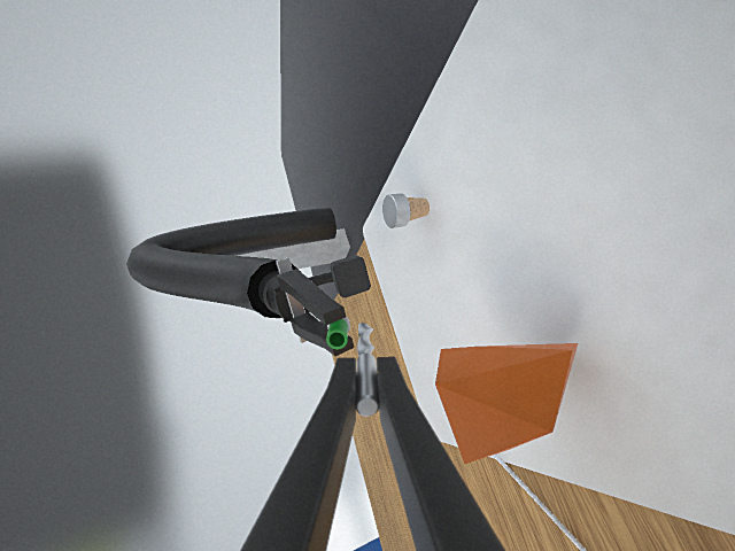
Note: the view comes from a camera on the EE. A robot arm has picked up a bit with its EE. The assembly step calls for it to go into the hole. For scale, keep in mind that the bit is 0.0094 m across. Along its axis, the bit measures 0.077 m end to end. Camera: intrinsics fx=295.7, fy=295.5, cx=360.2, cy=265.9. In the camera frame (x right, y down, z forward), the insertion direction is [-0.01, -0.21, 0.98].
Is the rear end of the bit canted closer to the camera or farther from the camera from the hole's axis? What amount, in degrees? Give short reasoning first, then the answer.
If it were straight, the bit would be seen about 24° from end-on
It's seen about 23° from end-on
Its rear end leans 24 - 23 = 1° closer to the camera, so its leading end points farther from the camera
Final answer: 1° closer
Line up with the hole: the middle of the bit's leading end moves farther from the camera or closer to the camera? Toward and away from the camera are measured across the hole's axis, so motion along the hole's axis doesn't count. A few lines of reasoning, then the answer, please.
Leading end at (365, 327), hole at (336, 339)
Gap along the axis ≈ 7.4 mm
Pushed straight in, it lands at (365, 322)
Its miss has a component of 18.6 px closer to the camera
Scale that way ≈ 1.4 px/mm
Offset = 18.6 / 1.4 = 13.3 mm
Final answer: farther
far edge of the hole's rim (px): (336, 346)
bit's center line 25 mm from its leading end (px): (365, 345)
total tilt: 1°
